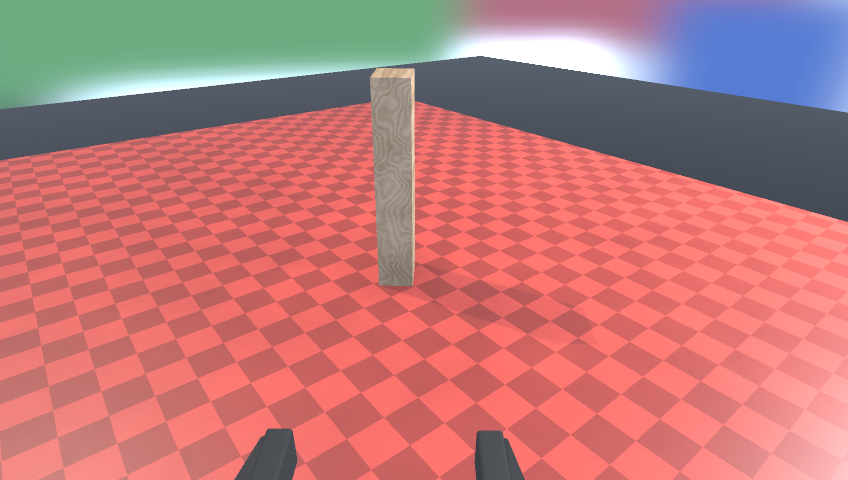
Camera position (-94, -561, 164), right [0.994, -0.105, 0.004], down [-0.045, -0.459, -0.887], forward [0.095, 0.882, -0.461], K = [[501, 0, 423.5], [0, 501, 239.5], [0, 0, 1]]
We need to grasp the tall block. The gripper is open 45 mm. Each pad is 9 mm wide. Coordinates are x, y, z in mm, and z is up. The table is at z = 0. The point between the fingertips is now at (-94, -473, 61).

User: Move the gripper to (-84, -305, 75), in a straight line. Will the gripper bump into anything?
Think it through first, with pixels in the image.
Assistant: Path of the gripper's tip: (385, 445) to (393, 166)
Height above the table: 61 mm to 75 mm
Nothing is in the way.
Answer: No
